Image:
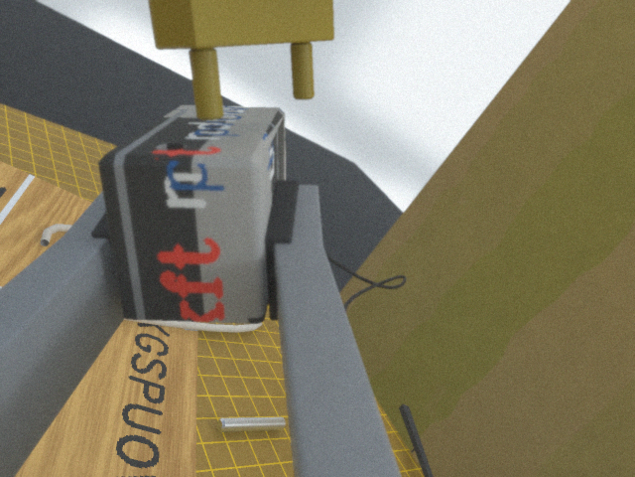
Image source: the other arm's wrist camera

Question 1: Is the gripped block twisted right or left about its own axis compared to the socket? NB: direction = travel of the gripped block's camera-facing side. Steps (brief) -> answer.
Across its leading end, its midline runs from [253, 107] to [271, 108]
Matched to the socket, that would run from [251, 108] to [273, 107]
So it's rolled about 31° left
Final answer: left

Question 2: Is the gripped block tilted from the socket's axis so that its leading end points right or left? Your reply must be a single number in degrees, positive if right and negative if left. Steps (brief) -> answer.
Leading end at [262, 107]
20 mm back along its center line: [255, 17]
If it were straight, that would be at [260, 17]
The difference has a component of 4.5 px left
At about 4.42 px/mm, that's 4.5 / 4.42 = 1.0 mm
Its rear end leans asin(1.0 / 20) = 3° that way, so its leading end points right
Final answer: 3

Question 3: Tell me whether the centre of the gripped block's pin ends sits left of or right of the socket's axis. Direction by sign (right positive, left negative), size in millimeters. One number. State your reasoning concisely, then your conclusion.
Leading end at [262, 107], socket at [192, 128]
Gap along the axis ≈ 5.0 mm
Pushed straight in, it lands at [263, 128]
Its miss has a component of 70.0 px right
Scale that way ≈ 4.13 px/mm
Offset = 70.0 / 4.13 = 16.9 mm
Final answer: 16.9

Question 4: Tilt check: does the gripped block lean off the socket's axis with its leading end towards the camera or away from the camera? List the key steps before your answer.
If it were straight, the gripped block would be seen about 80° from end-on
It's seen about 83° from end-on
Its rear end leans 83 - 80 = 3° away from the camera, so its leading end points towards the camera
Final answer: towards

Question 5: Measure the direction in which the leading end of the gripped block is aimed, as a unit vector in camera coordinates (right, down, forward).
[0.04, 0.93, 0.37]

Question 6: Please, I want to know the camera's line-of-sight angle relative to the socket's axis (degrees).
78
